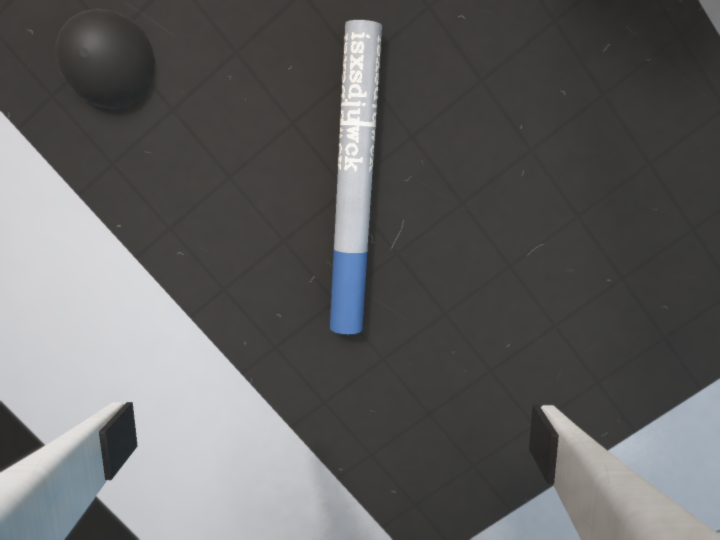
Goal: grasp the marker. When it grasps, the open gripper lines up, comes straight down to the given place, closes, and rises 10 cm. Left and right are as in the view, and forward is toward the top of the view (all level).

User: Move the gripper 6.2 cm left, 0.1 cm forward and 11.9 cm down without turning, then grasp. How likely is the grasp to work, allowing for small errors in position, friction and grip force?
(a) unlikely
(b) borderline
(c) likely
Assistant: a

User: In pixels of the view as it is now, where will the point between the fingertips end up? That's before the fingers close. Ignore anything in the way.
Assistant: (224, 297)

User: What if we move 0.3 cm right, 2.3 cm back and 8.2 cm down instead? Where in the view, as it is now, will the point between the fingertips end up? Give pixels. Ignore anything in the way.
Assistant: (353, 375)

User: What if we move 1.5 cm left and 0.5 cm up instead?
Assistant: (275, 433)

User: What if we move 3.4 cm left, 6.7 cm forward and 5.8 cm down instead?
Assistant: (244, 169)

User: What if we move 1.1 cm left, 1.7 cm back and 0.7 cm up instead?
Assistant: (290, 496)

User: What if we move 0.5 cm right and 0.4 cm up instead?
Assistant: (347, 433)

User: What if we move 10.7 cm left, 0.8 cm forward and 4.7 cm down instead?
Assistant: (46, 334)

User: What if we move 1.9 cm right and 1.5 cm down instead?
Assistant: (397, 398)

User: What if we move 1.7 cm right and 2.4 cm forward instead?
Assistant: (395, 342)
